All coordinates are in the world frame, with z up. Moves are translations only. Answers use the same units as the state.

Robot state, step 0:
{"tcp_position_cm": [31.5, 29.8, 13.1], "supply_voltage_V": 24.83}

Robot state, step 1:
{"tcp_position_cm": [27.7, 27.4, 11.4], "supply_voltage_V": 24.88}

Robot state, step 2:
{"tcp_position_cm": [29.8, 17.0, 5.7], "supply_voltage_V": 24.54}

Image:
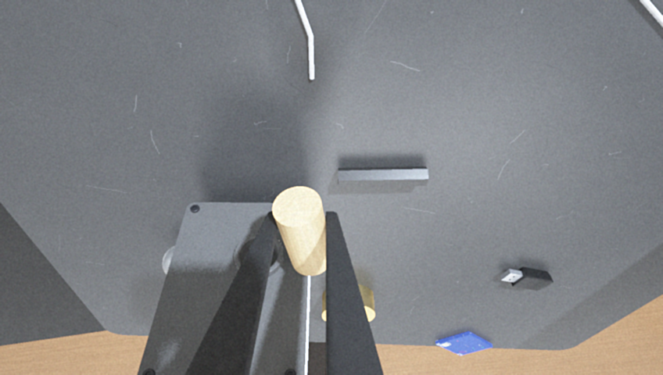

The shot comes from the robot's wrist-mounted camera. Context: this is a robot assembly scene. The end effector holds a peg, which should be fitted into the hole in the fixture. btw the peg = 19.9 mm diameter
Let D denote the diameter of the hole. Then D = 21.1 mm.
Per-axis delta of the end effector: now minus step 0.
[-1.7, -12.8, -7.4]
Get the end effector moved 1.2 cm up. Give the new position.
[29.8, 17.0, 6.9]
